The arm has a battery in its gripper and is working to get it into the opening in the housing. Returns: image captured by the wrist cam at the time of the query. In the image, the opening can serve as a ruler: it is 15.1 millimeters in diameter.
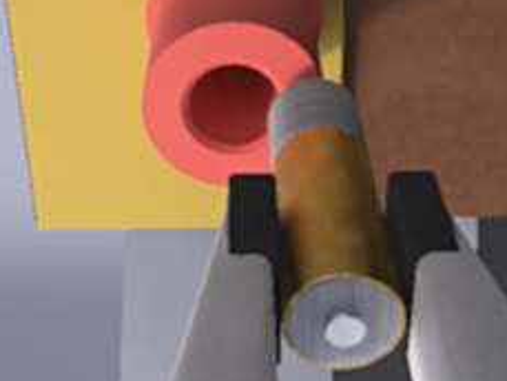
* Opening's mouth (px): [234, 108]
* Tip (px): [313, 117]
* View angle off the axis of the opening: 28.0°
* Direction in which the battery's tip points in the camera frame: [0.01, -0.51, 0.86]
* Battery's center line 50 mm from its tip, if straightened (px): [343, 324]
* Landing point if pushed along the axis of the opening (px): [312, 108]

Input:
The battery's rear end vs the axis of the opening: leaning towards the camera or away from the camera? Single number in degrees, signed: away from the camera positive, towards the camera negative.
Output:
0.0

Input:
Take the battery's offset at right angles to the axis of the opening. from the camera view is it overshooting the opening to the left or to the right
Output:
to the right

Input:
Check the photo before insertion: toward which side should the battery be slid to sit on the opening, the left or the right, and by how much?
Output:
The left, 13 mm
